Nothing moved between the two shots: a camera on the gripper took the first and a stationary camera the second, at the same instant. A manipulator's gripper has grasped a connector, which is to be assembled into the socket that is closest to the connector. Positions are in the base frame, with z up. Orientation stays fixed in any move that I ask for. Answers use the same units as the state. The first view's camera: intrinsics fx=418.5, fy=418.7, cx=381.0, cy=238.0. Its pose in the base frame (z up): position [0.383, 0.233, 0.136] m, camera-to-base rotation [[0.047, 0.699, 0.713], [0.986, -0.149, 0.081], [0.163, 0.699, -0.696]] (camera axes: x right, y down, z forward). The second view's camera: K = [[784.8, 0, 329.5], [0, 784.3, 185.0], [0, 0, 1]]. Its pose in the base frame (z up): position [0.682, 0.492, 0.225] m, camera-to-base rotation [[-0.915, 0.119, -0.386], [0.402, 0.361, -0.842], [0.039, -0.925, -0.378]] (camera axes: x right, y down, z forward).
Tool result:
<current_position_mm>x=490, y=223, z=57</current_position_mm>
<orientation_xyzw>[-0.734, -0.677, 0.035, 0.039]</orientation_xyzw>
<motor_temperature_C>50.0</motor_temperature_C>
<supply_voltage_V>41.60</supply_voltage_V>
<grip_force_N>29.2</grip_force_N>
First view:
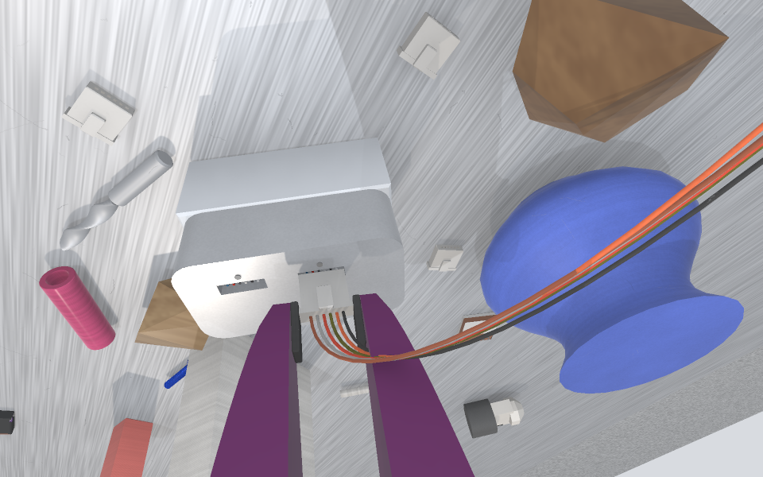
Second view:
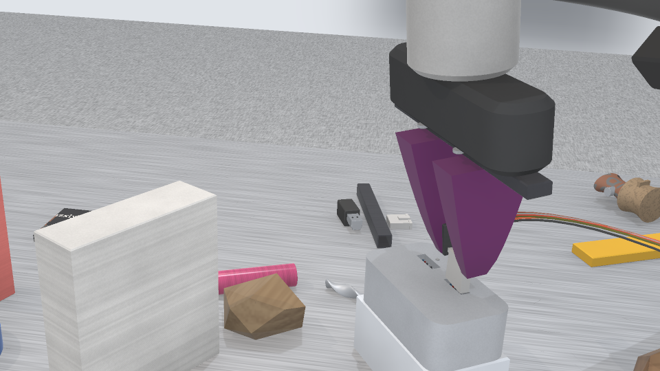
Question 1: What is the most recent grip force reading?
29.2 N
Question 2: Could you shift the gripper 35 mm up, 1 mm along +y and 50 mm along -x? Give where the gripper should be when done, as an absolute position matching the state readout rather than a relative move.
x=440, y=224, z=92
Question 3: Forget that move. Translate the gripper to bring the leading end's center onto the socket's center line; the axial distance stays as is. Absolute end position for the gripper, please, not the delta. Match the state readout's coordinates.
x=490, y=223, z=57
